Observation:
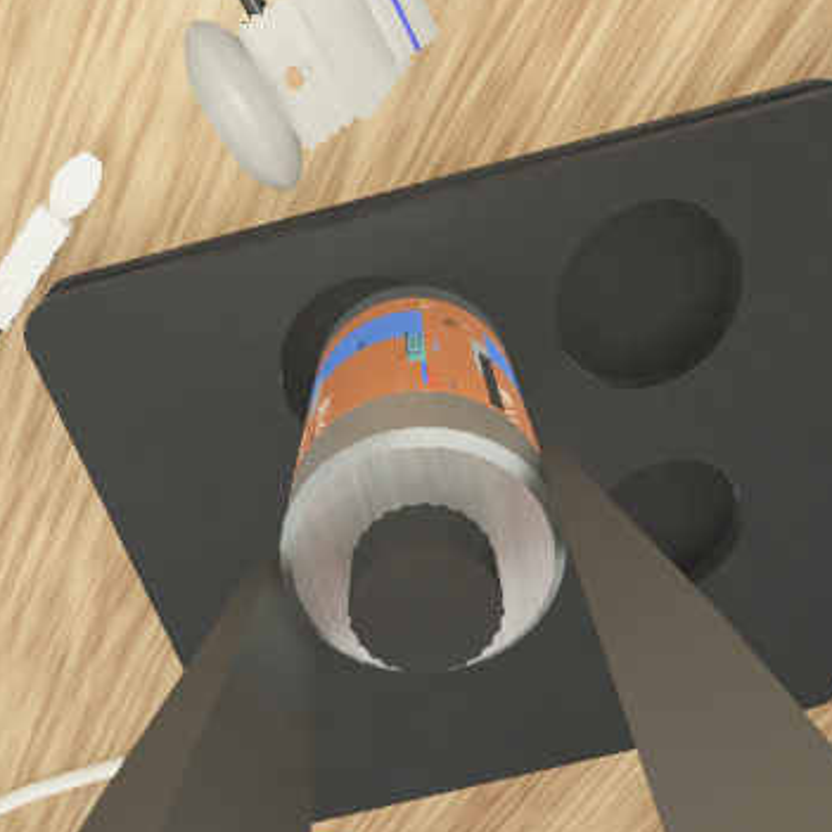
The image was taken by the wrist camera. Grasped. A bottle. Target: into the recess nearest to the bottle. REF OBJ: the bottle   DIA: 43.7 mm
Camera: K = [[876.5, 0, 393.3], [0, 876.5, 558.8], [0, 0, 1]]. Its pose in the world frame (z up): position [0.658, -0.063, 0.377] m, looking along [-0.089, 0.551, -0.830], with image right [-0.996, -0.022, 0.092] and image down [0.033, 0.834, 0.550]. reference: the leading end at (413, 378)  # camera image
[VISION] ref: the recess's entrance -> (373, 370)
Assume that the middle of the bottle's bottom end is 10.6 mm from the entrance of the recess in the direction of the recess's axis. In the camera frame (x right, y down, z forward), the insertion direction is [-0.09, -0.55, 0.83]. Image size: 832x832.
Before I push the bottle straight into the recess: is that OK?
No. Tilt the bottle's tail end 5° right and 3° farther from the camera, pivoting on its leading end. Shift the bottle 8.6 mm left. Then slide it straight in.
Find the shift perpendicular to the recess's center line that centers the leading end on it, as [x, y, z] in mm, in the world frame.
[8.4, 1.9, 0.0]
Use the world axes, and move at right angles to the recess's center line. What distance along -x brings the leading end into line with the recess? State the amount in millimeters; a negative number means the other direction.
-8.4
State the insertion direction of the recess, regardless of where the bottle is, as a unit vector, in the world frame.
[0.00, 0.00, -1.00]
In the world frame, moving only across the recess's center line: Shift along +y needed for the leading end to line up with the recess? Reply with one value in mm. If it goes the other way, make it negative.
+1.9
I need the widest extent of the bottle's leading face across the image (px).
171
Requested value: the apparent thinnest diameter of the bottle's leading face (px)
163
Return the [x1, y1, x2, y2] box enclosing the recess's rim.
[280, 276, 465, 453]
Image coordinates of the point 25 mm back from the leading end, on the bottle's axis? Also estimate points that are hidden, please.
(415, 420)
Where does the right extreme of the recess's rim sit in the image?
(464, 347)
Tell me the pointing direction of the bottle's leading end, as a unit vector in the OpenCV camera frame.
[0.00, -0.52, 0.85]
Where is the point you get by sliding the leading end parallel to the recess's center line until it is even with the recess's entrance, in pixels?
(408, 362)
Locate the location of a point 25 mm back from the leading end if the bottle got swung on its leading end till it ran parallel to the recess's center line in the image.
(426, 424)
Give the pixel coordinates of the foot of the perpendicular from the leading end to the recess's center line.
(376, 387)
